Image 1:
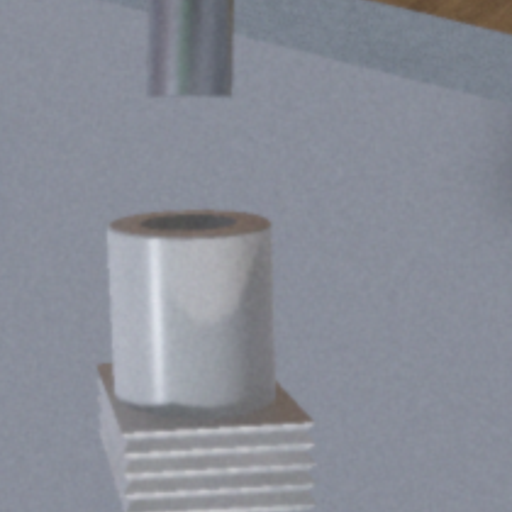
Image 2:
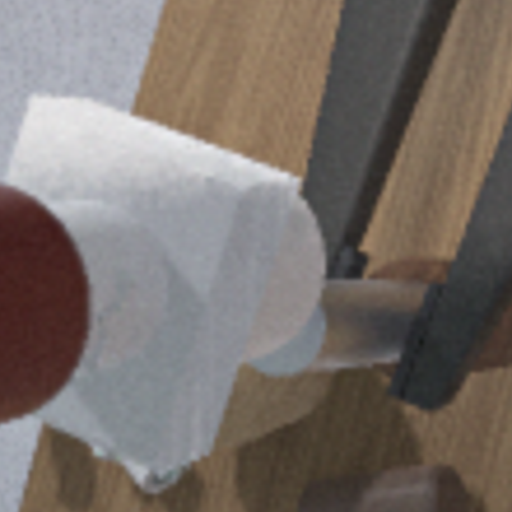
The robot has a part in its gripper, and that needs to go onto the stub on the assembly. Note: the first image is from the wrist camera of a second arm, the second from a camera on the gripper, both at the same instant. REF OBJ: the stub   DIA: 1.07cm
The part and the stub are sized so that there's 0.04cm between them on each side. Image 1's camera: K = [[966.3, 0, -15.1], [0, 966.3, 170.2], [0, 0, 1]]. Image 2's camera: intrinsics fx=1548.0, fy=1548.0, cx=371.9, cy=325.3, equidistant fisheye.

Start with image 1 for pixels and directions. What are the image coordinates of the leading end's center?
(187, 222)

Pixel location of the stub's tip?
(188, 96)

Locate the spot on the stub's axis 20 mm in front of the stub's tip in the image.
(185, 254)

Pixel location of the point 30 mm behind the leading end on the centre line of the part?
(196, 461)

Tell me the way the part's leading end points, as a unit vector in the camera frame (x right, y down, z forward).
[-0.06, -0.99, -0.11]

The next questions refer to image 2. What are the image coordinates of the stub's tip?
(278, 326)

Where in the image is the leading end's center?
(232, 261)

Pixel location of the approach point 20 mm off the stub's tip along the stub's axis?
(200, 330)

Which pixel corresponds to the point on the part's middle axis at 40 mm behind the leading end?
(39, 293)

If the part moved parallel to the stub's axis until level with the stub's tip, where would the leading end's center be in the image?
(289, 264)

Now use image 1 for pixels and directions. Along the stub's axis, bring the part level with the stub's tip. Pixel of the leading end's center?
(190, 95)

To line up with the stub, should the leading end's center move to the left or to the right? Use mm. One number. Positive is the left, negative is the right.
0

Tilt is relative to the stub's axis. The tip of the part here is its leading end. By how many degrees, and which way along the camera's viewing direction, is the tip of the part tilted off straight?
4° toward the camera

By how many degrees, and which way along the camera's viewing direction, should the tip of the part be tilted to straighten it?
4° away from the camera

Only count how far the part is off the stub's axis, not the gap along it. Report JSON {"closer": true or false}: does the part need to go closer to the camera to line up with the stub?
{"closer": false}

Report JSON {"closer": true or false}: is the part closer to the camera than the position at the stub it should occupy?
{"closer": true}

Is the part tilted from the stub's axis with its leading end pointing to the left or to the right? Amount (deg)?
left, 3 degrees

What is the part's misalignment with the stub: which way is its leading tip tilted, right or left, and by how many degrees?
Left, 3 degrees
